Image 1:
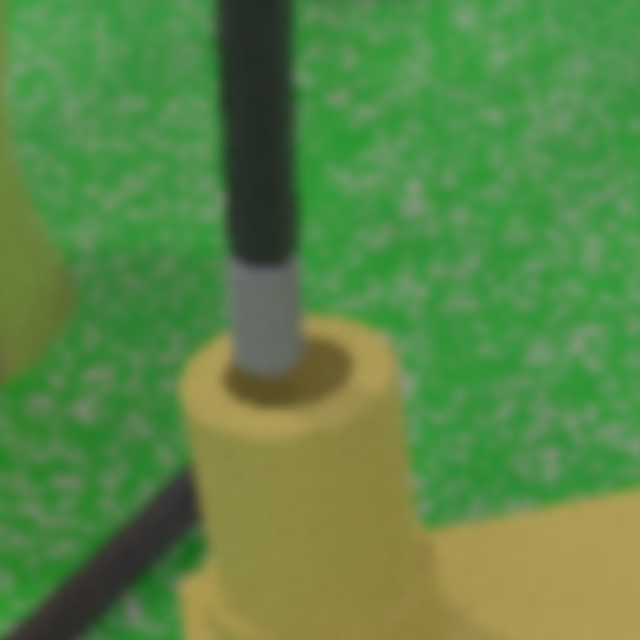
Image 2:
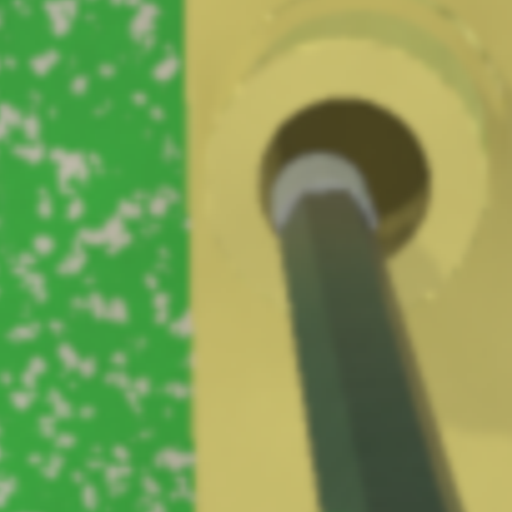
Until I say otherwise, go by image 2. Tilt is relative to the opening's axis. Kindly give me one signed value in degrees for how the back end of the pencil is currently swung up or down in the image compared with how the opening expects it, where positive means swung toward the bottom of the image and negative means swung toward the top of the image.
+2°
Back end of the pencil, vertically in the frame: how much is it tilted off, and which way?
2°, down
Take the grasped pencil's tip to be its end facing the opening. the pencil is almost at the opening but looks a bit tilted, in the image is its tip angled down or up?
its tip is angled up.
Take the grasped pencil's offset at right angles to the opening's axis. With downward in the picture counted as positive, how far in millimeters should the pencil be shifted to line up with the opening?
-0.9 mm
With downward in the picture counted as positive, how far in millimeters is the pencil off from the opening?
+0.9 mm
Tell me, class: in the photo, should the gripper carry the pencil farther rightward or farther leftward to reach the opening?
It should carry it farther rightward.
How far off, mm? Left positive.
2.1 mm
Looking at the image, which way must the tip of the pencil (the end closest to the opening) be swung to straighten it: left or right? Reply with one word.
right
